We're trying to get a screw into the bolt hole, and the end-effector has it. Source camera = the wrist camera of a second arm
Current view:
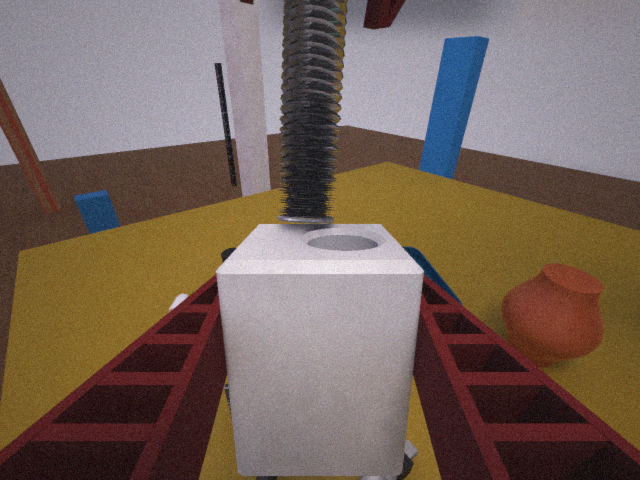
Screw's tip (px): (305, 221)
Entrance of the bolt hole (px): (342, 237)
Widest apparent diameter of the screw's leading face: 54 px
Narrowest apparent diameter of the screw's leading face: 3 px
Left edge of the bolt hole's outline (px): (307, 237)
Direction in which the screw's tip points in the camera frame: [-0.05, 0.99, 0.12]
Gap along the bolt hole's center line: 1.6 mm
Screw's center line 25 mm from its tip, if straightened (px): (304, 143)
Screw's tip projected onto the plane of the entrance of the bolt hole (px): (305, 225)

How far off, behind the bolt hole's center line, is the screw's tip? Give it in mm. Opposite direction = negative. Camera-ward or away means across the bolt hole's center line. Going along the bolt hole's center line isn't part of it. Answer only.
15.0

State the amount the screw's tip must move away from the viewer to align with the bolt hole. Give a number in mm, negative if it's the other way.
-15.0

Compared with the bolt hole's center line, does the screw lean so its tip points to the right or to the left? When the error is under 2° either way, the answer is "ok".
Left

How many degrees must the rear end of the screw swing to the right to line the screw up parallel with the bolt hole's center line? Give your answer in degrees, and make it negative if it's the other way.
-3

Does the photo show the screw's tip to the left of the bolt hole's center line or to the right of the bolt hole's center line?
Left

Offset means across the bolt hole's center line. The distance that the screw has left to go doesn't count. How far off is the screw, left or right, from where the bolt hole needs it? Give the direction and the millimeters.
11.5 mm left

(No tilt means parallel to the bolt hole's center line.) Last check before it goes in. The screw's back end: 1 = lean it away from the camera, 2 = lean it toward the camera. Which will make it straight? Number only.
2

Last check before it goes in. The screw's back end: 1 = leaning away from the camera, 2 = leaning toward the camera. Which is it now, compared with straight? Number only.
1
